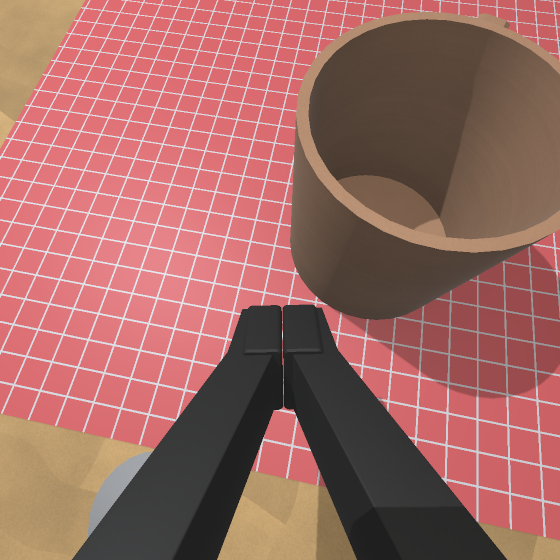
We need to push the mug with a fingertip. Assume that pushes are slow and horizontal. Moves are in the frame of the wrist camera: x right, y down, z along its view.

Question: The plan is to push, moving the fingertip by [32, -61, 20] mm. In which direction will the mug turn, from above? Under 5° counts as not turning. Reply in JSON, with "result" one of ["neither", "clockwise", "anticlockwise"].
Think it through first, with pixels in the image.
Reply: The push goes from [282, 334] to [367, 161].
In the image, it goes mostly up.
The center of mass is at [395, 196]. Projected to the push's height, it's at [414, 165].
The push's line passes left of the center of mass.
Pushing up, left of the center of mass, turns it clockwise.
Answer: {"result": "clockwise"}
